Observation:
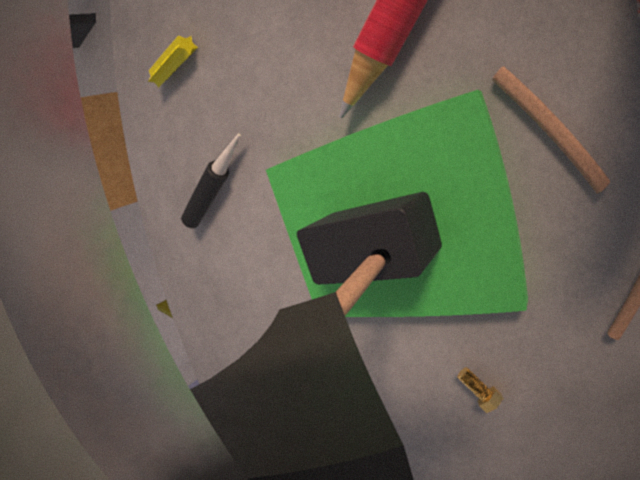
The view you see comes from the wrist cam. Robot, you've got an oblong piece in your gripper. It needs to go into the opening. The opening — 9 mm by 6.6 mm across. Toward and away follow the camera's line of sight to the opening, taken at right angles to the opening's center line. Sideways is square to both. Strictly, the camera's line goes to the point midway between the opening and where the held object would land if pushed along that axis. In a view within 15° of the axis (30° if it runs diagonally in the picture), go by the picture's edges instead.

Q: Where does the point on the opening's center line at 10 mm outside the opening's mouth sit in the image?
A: (368, 267)
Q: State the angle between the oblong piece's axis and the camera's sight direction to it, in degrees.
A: 31.0 degrees
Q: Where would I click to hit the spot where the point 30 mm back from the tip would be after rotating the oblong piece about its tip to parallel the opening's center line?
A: (331, 299)
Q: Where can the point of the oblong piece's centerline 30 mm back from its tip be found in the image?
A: (343, 300)
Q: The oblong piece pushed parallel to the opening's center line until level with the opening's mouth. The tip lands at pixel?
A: (380, 257)
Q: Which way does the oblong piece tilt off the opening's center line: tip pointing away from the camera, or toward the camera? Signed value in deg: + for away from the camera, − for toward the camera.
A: +5.9
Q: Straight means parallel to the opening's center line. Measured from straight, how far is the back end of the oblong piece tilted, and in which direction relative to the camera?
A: 5.9°, toward the camera
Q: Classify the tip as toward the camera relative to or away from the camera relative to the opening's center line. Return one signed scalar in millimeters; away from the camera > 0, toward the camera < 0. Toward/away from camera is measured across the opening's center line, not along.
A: +0.3
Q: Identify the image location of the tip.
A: (375, 261)
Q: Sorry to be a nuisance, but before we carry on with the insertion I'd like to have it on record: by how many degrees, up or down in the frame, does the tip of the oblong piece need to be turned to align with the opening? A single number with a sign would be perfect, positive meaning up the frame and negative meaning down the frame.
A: -4.9°
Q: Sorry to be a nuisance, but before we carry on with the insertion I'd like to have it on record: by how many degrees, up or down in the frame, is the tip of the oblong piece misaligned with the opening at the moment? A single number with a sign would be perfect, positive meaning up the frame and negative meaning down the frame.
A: +4.9°
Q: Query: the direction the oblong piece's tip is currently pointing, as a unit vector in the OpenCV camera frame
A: [0.48, -0.33, 0.81]
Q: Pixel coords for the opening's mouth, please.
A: (380, 257)
